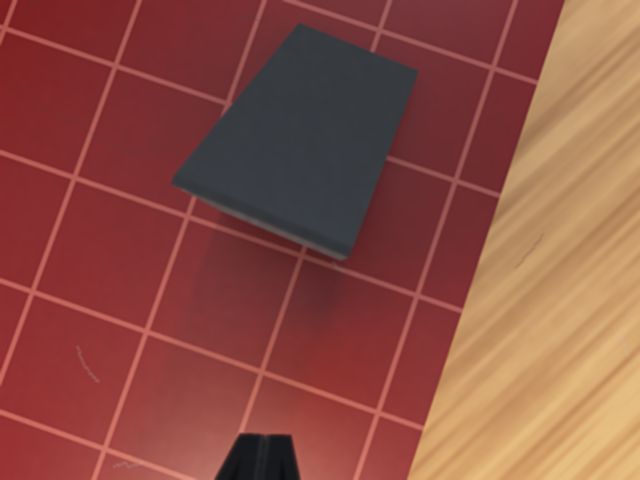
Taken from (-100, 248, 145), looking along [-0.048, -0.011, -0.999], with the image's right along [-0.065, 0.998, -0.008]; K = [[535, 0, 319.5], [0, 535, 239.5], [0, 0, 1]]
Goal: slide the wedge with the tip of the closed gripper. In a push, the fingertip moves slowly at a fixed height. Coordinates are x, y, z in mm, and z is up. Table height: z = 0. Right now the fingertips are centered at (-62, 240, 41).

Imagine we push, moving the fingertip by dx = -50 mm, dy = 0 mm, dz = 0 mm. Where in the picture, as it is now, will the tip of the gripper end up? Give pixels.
(286, 206)

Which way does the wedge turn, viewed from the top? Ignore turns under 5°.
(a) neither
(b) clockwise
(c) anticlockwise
a
